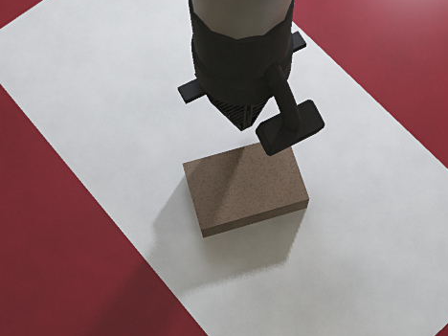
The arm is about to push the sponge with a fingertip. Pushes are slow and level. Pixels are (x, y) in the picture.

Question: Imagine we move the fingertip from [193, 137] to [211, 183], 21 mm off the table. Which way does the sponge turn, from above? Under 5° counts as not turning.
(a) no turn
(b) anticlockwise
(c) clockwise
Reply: b
